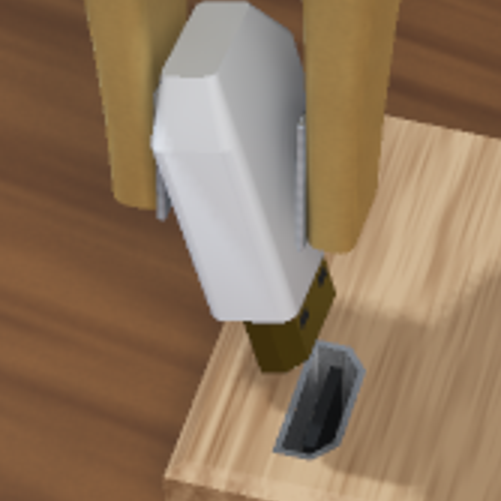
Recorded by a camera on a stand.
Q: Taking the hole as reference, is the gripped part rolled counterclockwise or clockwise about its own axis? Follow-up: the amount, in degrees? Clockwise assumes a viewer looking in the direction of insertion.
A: 1° clockwise
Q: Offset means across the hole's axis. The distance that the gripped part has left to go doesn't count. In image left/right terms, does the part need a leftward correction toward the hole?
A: No
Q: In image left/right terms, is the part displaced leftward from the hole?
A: Yes
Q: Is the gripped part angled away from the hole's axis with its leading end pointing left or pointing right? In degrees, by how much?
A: 15° right
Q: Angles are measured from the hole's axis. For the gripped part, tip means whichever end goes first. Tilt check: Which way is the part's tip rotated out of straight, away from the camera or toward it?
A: The tip is rotated 8° toward the camera.
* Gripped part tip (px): (302,327)
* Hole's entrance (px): (323,401)
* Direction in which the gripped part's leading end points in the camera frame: [0.19, 0.72, 0.66]
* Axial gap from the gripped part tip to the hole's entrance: 11.6 mm
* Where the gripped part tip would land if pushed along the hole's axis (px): (301,399)
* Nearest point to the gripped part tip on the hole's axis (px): (325,329)
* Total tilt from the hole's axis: 17°
